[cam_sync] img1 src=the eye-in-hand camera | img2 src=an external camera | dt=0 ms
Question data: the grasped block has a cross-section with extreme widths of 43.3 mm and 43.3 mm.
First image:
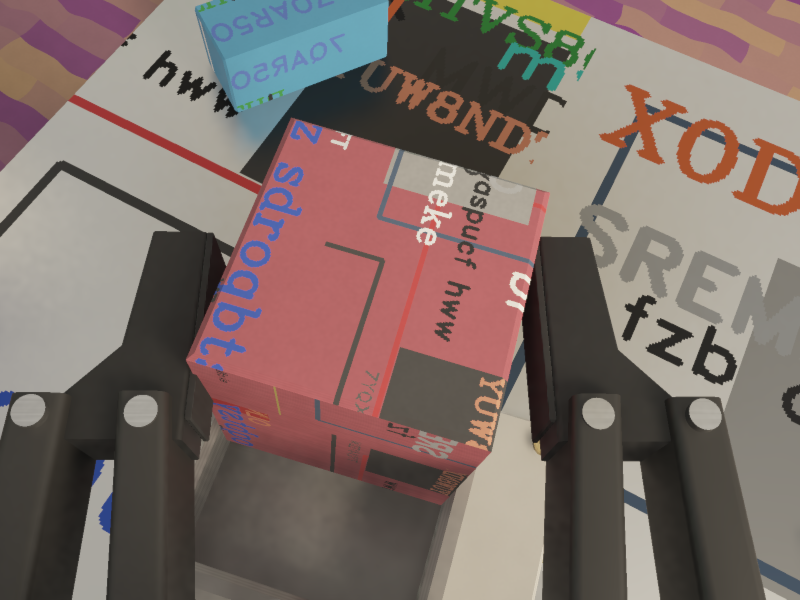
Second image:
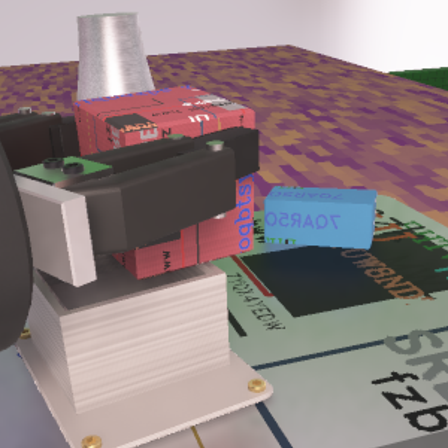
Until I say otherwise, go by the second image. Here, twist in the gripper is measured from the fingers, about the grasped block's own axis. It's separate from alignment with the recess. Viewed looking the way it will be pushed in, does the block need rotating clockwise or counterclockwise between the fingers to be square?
counterclockwise

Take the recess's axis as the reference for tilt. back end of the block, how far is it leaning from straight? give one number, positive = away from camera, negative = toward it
-3°

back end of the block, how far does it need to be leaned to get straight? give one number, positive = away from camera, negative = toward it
+3°

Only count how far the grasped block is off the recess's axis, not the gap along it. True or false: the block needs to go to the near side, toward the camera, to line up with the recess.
True

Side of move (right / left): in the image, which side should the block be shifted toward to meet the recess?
Left

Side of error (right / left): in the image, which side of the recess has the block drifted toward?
Right

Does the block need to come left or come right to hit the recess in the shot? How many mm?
Left, 19.4 mm
